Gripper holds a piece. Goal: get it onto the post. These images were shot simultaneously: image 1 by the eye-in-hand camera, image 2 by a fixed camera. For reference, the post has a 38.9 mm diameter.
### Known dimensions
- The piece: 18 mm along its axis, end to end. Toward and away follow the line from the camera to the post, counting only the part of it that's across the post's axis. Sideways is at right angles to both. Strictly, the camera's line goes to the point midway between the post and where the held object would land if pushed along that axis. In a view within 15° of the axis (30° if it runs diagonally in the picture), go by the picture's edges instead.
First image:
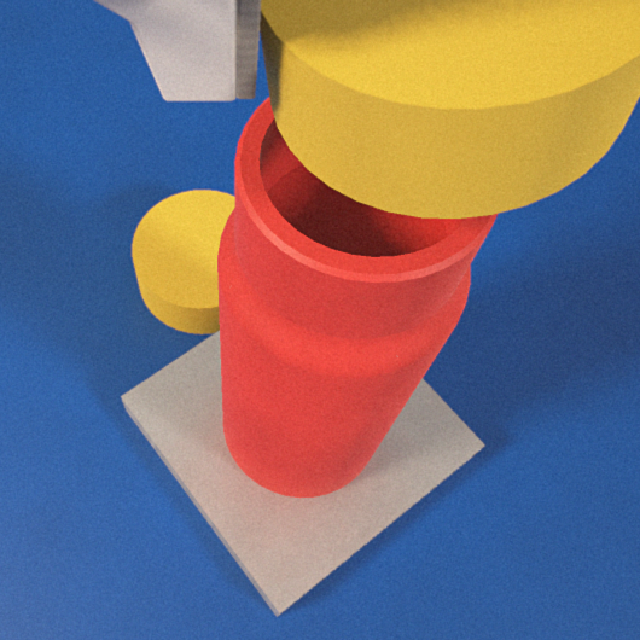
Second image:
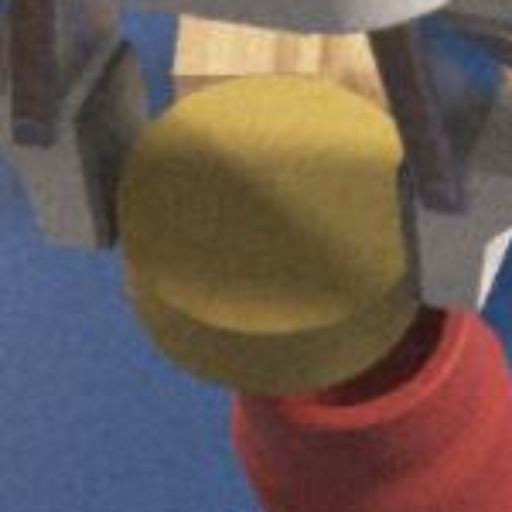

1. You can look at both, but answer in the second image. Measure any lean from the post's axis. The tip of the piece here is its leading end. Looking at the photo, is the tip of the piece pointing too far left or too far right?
It's pointing too far left.

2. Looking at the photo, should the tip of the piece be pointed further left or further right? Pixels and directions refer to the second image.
It should be pointed further right.

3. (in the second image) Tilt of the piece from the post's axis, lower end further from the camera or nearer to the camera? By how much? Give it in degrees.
Further, 4 degrees

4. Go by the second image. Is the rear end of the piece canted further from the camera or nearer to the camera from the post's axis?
Nearer

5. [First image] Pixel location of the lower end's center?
x=443, y=70

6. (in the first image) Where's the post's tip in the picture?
x=369, y=162

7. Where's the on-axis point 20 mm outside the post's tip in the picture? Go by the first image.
x=398, y=53

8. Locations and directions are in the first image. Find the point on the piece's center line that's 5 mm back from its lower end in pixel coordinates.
x=448, y=39

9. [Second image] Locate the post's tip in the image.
x=342, y=316

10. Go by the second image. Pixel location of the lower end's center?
x=278, y=266

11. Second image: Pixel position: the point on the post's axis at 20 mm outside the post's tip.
x=319, y=248

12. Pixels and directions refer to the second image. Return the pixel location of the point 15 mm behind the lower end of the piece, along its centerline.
x=274, y=212

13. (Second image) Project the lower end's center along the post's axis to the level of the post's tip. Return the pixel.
x=297, y=319

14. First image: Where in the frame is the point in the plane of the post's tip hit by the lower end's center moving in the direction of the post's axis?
x=414, y=153
